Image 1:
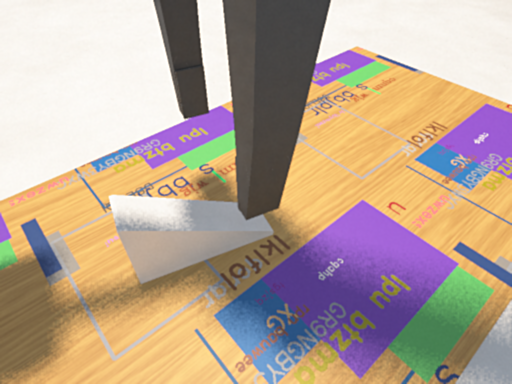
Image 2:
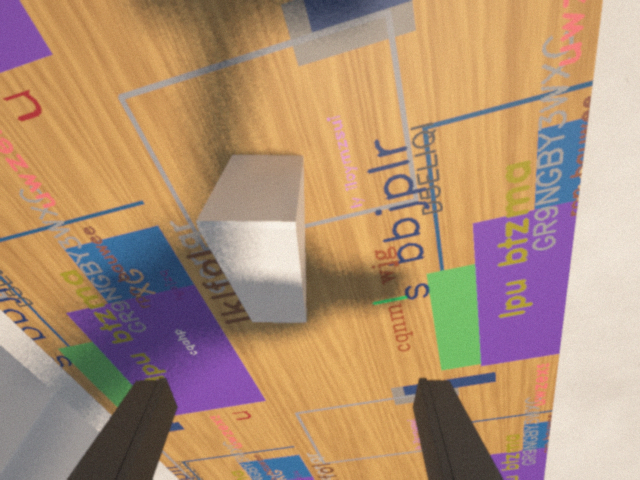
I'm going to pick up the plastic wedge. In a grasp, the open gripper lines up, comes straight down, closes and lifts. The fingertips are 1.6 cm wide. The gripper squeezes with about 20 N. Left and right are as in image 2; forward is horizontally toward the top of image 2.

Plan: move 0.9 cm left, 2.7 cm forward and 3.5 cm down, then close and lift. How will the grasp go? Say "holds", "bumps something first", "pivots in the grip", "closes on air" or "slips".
holds

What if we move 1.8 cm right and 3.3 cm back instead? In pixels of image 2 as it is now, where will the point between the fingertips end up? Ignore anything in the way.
(347, 446)

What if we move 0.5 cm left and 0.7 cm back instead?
(277, 404)
